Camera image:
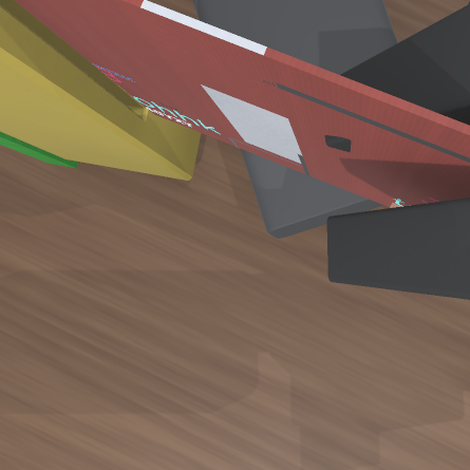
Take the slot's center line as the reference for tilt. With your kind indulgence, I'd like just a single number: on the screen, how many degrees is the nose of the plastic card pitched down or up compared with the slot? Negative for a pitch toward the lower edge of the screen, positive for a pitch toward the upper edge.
+11°

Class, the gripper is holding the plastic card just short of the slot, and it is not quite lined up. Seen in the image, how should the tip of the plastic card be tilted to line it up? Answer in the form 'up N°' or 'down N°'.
down 11°

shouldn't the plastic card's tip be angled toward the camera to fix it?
yes

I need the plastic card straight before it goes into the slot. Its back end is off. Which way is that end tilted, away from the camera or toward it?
Toward the camera.
